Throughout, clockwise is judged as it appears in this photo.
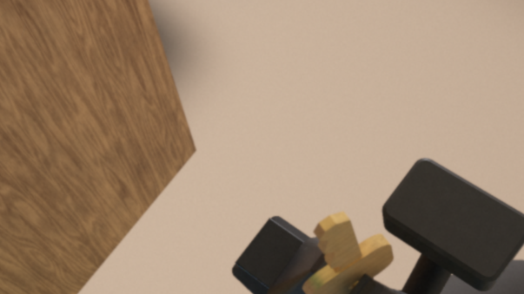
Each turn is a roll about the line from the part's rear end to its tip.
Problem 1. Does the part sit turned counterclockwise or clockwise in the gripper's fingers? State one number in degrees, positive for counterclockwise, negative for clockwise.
-19
